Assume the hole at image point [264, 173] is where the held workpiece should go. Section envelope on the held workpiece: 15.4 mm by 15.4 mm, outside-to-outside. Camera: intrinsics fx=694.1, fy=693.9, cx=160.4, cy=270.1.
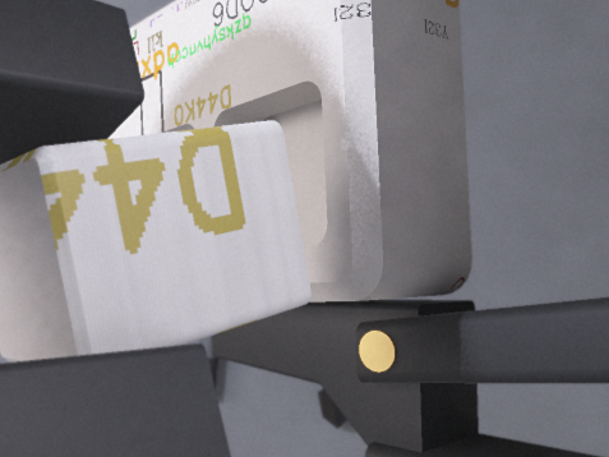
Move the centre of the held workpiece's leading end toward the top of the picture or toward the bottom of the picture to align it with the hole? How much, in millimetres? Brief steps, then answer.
Leading end at (240, 220), hole at (264, 173)
Gap along the axis ≈ 14.5 mm
Pushed straight in, it lands at (347, 223)
Its miss has a component of 44.7 px toward the bottom of the picture
Scale that way ≈ 9.23 px/mm
Offset = 44.7 / 9.23 = 4.8 mm
So: up, 4.8 mm

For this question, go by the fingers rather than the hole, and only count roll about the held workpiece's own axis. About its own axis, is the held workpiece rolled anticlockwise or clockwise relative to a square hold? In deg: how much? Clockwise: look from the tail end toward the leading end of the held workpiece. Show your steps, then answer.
Across its leading end, its midline runs from (226, 143) to (254, 296)
Square in the fingers, that would run from (212, 151) to (270, 292)
So it's rolled about 18° clockwise
So: clockwise, 18 deg

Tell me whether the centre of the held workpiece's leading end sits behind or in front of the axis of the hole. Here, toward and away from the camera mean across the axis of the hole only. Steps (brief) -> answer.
Leading end at (240, 220), hole at (264, 173)
Gap along the axis ≈ 14.5 mm
Pushed straight in, it lands at (347, 223)
Its miss has a component of 86.0 px toward the viewer
Scale that way ≈ 6.77 px/mm
Offset = 86.0 / 6.77 = 12.7 mm
So: in front

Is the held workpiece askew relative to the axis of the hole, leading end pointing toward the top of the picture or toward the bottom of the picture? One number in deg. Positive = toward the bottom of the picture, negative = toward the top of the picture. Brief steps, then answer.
Leading end at (240, 220)
20 mm back along its center line: (40, 264)
If it were straight, that would be at (36, 214)
The difference has a component of 49.7 px toward the bottom of the picture
At about 13.5 px/mm, that's 49.7 / 13.5 = 3.7 mm
Its tail end leans asin(3.7 / 20) = 11° that way, so its leading end points toward the top of the picture
So: -11

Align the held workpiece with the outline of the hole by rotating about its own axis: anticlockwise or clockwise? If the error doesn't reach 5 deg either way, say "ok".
ok
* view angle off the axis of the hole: 47 deg
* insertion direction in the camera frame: [0.82, -0.02, 0.57]
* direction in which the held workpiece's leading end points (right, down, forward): [0.80, -0.20, 0.56]
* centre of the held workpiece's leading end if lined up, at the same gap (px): (163, 165)
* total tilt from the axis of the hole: 11 deg
